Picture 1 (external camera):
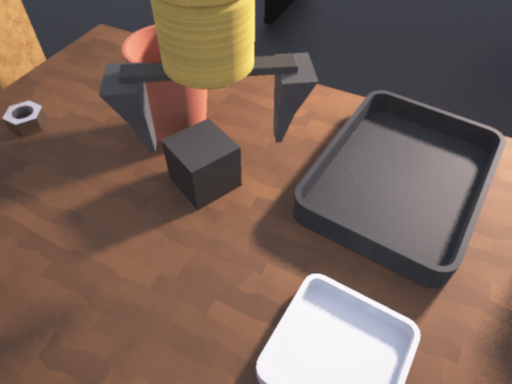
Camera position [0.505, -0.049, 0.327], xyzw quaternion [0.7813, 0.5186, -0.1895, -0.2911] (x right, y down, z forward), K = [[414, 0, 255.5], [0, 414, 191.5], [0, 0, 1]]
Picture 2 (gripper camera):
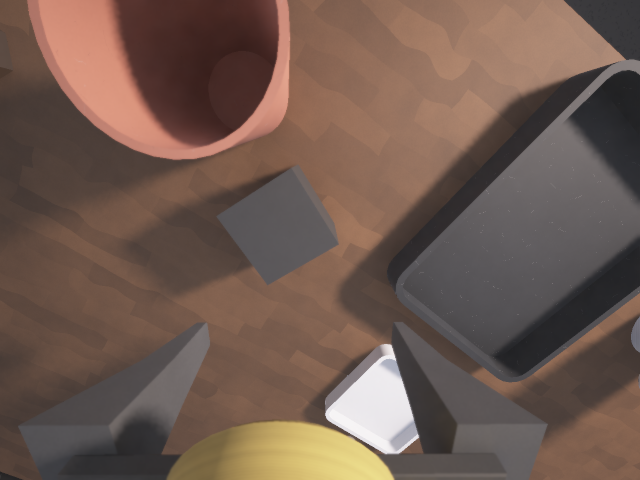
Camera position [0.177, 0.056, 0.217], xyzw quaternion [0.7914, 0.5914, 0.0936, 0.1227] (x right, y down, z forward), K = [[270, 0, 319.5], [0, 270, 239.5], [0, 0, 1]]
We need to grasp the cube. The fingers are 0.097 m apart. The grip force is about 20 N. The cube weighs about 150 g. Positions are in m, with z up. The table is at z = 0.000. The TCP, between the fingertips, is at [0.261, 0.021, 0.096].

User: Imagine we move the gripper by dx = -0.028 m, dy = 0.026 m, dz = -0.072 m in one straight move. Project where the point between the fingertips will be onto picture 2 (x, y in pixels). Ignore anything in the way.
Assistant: [328, 232]

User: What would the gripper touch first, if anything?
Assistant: The cube
